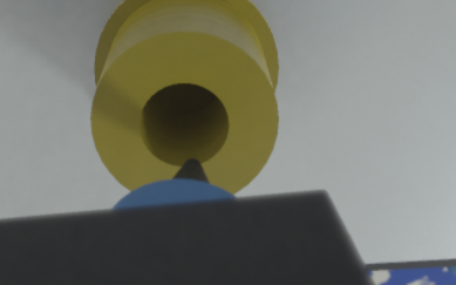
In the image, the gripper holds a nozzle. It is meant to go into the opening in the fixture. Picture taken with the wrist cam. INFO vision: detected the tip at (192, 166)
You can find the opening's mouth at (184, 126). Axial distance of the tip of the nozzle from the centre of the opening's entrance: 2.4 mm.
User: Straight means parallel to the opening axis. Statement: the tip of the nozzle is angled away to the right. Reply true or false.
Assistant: true

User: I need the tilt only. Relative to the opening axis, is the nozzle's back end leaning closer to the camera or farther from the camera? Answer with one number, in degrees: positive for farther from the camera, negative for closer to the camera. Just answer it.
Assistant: 1

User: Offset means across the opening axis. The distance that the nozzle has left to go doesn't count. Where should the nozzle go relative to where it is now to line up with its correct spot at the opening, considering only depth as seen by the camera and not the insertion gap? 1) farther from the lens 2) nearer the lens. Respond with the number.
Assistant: 2

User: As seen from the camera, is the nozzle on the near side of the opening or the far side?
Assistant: far

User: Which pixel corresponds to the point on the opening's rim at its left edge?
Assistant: (139, 125)

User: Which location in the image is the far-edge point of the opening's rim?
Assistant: (183, 166)

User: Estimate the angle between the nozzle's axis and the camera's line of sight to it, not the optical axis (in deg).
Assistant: 28

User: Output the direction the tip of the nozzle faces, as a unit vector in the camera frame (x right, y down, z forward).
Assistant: [0.09, -0.57, 0.82]

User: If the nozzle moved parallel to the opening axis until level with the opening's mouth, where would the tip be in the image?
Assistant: (192, 157)
